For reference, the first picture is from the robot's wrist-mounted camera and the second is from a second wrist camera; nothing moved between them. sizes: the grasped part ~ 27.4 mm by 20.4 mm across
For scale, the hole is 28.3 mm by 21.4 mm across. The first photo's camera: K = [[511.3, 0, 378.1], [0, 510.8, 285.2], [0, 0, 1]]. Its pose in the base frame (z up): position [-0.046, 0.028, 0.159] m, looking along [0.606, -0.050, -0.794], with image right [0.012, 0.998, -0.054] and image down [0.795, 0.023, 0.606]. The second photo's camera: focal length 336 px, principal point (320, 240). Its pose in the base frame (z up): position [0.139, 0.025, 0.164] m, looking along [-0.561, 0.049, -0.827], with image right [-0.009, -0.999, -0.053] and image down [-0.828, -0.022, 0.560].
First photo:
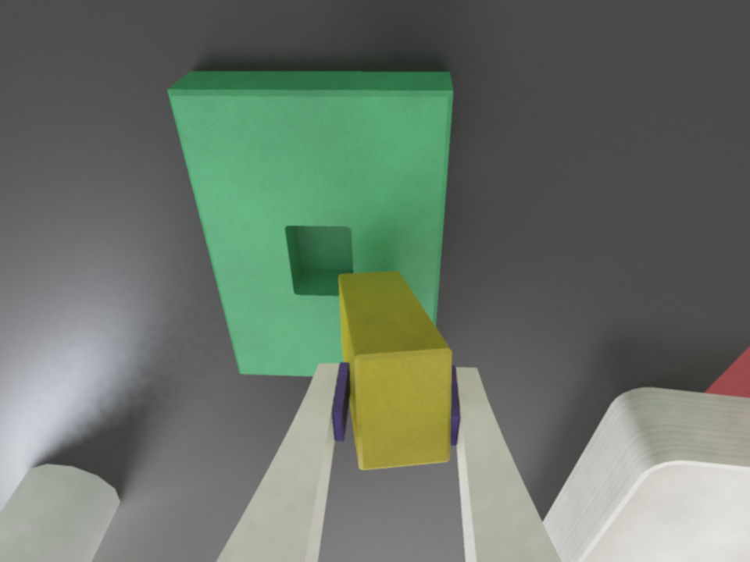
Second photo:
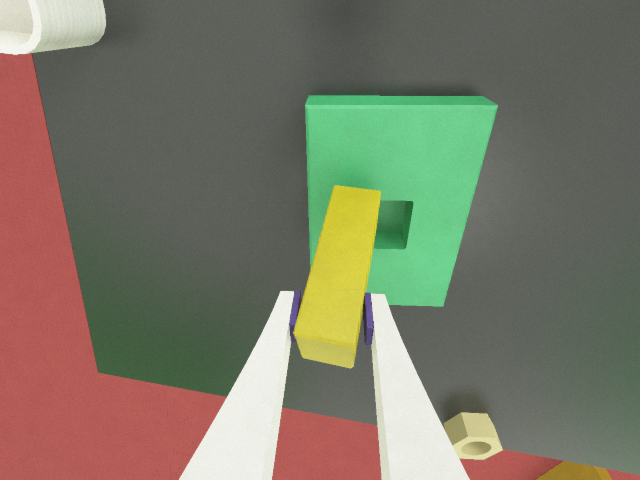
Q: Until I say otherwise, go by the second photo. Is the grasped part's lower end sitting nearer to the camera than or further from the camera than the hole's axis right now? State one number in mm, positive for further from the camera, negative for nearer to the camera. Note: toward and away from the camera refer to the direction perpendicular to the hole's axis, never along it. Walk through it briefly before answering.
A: The second photo: leading end at (356, 207), hole at (388, 225)
The first photo: leading end at (370, 310), hole at (321, 262)
Let g be the gap along the axis, d the offset away from the second photo's camera, and s the offset to the right in the second photo
s ≈ -13.4 mm
In the second photo it looks -11.4 mm out along the axis: 0.54 g + 0.84 d + 0.06 s = -11.4
In the first photo it looks 11.7 mm out along the axis: 0.59 g - 0.71 d + 0.38 s = 11.7
Solving: g = 7.5 mm, d = -17.4 mm
=> -17.4
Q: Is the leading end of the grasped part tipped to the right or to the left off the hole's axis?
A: right
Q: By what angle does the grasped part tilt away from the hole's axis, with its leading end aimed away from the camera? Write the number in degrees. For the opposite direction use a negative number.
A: -19
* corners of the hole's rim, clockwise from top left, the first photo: (284, 225), (351, 226), (354, 296), (294, 295)
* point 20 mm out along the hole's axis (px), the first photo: (311, 300)
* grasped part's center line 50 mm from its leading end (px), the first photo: (392, 376)
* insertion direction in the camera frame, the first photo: [0.05, -0.61, 0.79]
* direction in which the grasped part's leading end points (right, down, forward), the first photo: [-0.12, -0.27, 0.95]
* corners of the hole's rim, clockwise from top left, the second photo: (368, 200), (414, 200), (406, 249), (364, 248)
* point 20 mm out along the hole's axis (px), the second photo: (393, 249)
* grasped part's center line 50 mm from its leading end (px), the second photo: (335, 307)
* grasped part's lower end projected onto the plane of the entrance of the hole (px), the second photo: (356, 199)
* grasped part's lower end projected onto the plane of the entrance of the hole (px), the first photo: (371, 297)
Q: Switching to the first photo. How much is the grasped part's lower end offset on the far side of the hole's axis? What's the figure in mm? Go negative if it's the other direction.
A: 10.9
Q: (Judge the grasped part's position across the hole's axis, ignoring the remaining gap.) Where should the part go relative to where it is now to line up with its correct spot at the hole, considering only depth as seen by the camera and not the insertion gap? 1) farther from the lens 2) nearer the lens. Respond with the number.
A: 2
